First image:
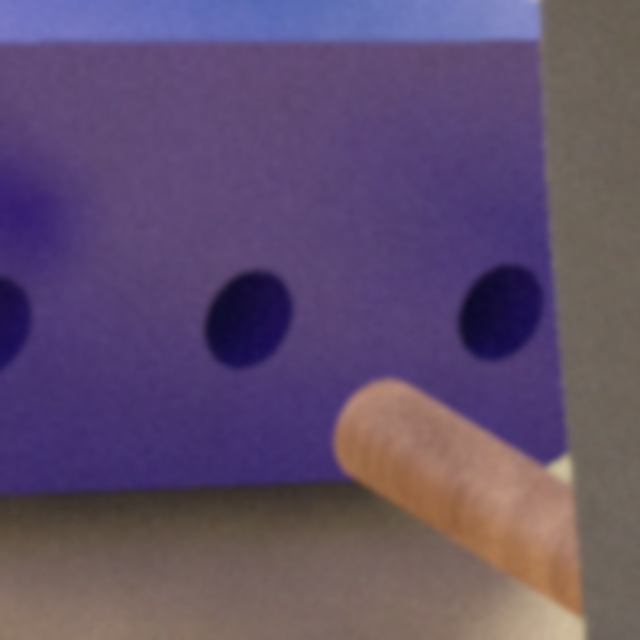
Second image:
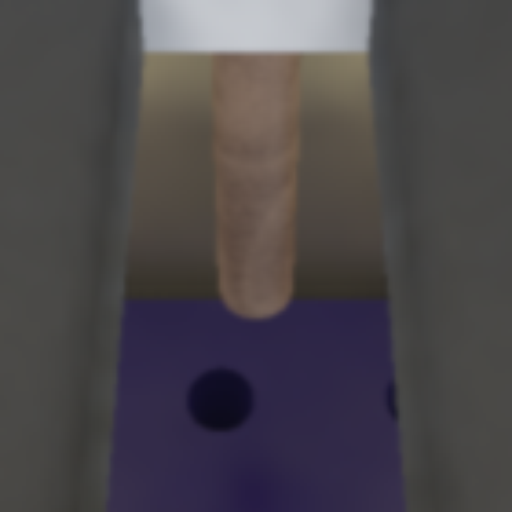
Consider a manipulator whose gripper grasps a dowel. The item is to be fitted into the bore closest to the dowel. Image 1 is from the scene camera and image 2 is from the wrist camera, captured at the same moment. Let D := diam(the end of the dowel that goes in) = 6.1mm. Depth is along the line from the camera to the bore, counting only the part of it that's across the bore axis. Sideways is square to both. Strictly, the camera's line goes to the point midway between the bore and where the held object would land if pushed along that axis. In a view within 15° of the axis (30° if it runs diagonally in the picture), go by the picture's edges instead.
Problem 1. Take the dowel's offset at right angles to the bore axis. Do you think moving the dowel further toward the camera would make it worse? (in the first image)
Yes

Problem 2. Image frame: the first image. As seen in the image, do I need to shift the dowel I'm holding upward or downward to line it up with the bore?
upward
